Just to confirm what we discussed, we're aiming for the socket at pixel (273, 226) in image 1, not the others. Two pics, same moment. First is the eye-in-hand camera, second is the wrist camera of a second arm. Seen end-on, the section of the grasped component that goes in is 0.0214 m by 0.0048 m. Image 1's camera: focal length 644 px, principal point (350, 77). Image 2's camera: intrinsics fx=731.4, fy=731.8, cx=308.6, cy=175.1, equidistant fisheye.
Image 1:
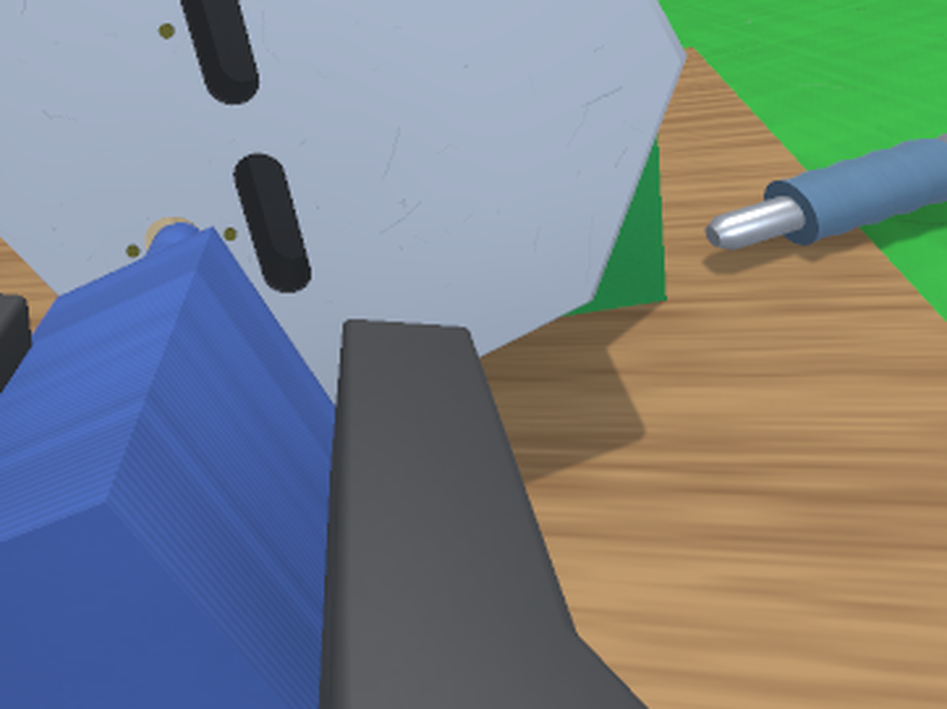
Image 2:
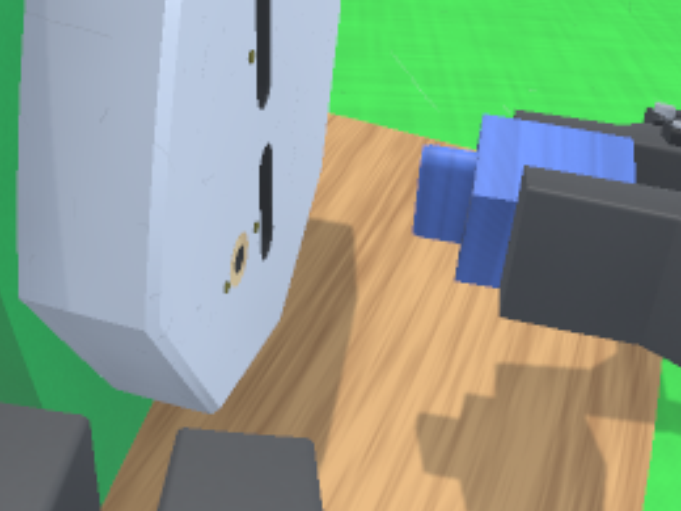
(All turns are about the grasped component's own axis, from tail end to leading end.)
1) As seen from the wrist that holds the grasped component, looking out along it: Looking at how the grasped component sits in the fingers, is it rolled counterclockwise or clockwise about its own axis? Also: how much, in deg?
31.7 deg counterclockwise
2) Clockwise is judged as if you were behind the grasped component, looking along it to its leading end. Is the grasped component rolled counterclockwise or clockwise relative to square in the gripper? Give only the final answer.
counterclockwise
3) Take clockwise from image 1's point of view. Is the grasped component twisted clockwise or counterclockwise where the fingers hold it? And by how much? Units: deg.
31.7 deg counterclockwise
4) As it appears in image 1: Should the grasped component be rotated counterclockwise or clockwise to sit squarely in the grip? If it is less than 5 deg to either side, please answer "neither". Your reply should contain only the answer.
clockwise
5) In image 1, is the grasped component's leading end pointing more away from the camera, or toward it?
away
